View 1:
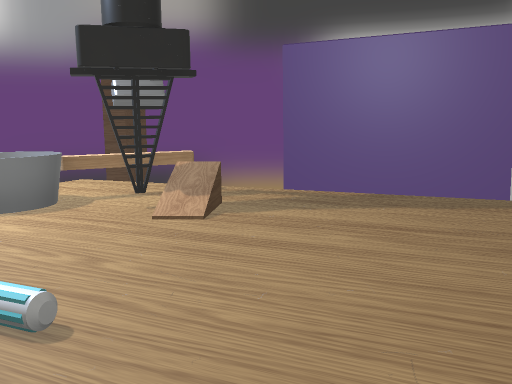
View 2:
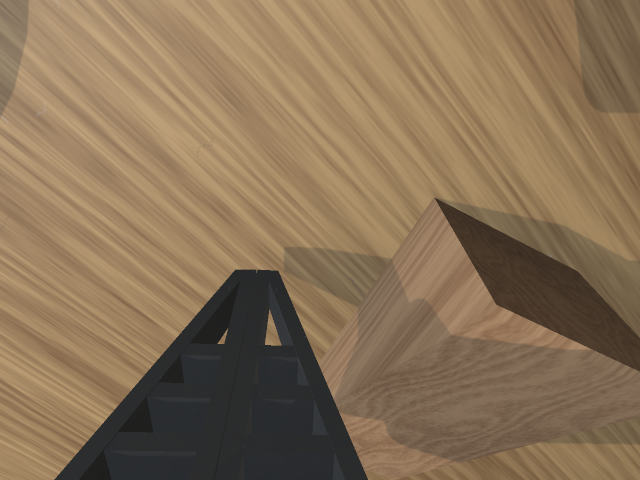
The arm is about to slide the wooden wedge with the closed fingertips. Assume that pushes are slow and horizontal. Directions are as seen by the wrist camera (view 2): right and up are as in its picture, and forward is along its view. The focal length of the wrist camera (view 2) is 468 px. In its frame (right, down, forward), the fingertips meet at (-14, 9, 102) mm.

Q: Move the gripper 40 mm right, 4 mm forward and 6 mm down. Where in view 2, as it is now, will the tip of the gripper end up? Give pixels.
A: (436, 310)

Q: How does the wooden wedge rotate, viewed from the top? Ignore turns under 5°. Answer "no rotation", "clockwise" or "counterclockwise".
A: clockwise
